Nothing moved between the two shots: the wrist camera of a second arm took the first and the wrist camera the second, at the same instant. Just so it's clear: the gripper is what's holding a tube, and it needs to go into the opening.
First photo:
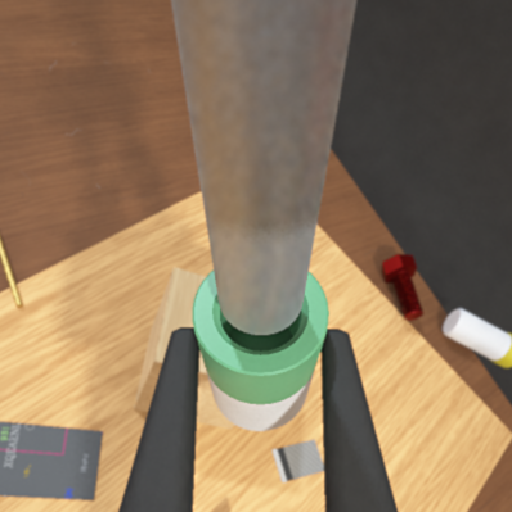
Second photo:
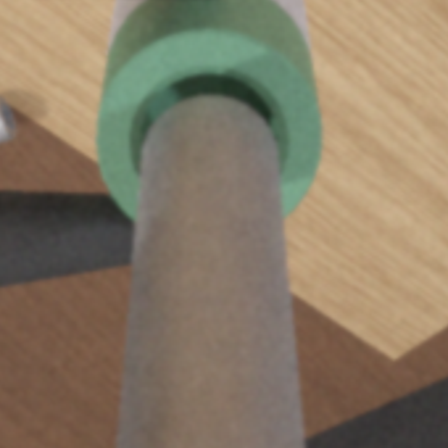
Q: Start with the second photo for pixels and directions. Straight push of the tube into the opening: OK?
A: Yes. It's lined up and straight, so slide it straight in.
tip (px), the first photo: [260, 296]
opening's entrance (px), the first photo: [260, 310]
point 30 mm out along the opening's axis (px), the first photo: [261, 188]
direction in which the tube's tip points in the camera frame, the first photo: [-0.02, 0.34, 0.94]
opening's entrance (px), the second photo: [209, 143]
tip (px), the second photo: [210, 161]
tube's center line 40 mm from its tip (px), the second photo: [210, 358]
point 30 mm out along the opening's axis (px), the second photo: [208, 275]
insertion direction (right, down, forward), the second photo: [0.00, -0.58, 0.82]
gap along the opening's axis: 4.7 mm
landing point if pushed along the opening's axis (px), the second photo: [210, 143]
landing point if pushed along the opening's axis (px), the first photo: [260, 309]
